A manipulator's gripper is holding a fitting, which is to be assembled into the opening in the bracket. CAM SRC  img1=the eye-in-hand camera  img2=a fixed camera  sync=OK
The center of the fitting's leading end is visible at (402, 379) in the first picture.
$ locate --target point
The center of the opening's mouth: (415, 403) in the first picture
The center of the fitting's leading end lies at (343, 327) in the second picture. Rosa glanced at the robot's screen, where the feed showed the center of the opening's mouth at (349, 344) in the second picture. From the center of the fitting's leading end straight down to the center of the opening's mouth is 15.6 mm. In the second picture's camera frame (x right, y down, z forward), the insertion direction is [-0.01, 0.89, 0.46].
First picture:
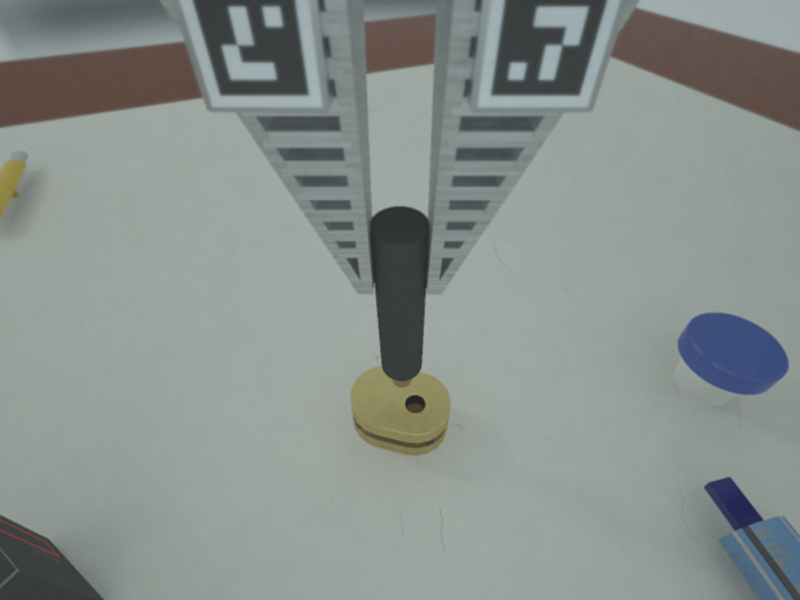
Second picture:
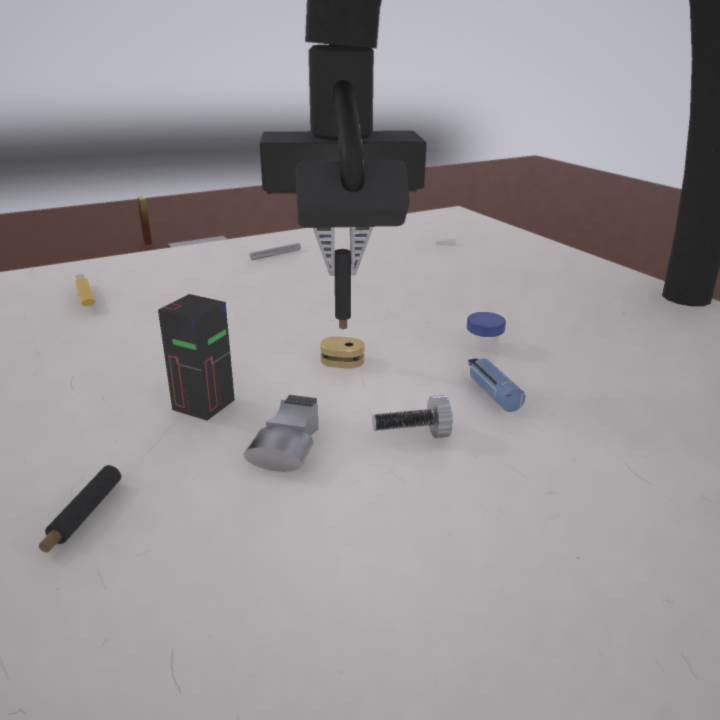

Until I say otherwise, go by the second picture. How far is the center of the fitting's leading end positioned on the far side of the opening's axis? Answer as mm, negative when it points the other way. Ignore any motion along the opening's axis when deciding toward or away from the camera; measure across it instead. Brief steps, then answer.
The second picture: tip at (343, 327), opening at (349, 344)
The first picture: tip at (402, 379), opening at (415, 403)
Let g be the gap along the axis, d the offset away from the second picture's camera, and s the offset to the right in the second picture
s ≈ -4.8 mm
In the second picture it looks 13.9 mm out along the axis: 0.9 g + 0.44 d = 13.9
In the first picture it looks 7.7 mm out along the axis: 0.51 g + 0.86 d = 7.7
Solving: g = 15.6 mm, d = -0.3 mm
Answer: -0.3

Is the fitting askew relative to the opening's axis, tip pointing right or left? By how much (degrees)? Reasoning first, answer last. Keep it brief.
Tip at (343, 327)
50 mm back along its center line: (342, 270)
If it were straight, that would be at (342, 269)
The difference has a component of 0.4 px left
At about 1.28 px/mm, that's 0.4 / 1.28 = 0.3 mm
Its top leans asin(0.3 / 50) = 0° that way
Answer: 0°

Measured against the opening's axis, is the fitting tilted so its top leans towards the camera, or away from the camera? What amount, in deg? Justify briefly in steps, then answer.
If it were straight, the fitting would be seen about 66° from end-on
It's seen about 61° from end-on
Its top leans 66 - 61 = 5° towards the camera, so its tip points away from the camera
Answer: towards, 5°

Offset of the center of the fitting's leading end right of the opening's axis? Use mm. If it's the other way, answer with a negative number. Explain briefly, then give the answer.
Tip at (343, 327), opening at (349, 344)
Gap along the axis ≈ 15.6 mm
Pushed straight in, it lands at (343, 344)
Its miss has a component of 5.8 px left
Scale that way ≈ 1.21 px/mm
Offset = 5.8 / 1.21 = 4.8 mm
Answer: -4.8
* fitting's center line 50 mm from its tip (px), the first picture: (400, 275)
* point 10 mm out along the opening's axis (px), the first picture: (416, 388)
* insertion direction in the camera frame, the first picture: [0.00, 0.70, 0.71]
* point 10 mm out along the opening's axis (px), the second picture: (349, 333)
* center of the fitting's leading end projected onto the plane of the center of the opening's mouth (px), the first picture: (401, 403)
